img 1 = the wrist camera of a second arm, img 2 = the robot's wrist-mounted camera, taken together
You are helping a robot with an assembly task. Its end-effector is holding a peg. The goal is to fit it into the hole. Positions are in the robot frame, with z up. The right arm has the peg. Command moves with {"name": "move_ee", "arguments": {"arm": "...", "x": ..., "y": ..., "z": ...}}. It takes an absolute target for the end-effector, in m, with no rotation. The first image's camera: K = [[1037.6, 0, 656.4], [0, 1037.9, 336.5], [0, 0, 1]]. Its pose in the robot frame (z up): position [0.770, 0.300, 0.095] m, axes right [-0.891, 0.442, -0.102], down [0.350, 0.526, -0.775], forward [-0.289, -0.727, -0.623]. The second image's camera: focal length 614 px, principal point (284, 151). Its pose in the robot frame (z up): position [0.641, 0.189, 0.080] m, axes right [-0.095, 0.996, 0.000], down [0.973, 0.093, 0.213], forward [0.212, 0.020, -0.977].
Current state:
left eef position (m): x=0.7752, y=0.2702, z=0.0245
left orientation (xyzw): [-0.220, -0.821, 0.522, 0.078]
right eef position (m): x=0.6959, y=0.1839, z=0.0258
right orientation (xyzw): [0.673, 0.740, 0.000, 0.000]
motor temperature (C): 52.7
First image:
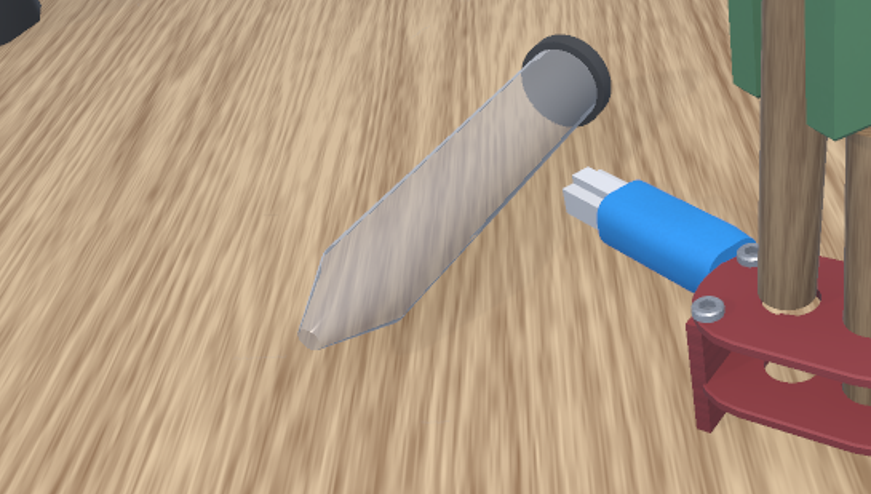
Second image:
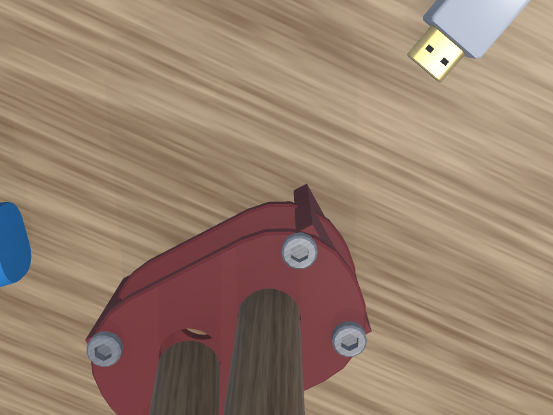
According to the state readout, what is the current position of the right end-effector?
x=0.6959, y=0.1839, z=0.0258

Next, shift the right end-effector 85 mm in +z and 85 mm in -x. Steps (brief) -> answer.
Now at x=0.6959, y=0.1839, z=0.0258
Move by x=-0.0850, y=0.0000, z=0.0850
x: 0.6959 - 0.0850 = 0.6109
y: 0.1839 + 0.0000 = 0.1839
z: 0.0258 + 0.0850 = 0.1108
Answer: {"name": "move_ee", "arguments": {"arm": "right", "x": 0.6109, "y": 0.1839, "z": 0.1108}}
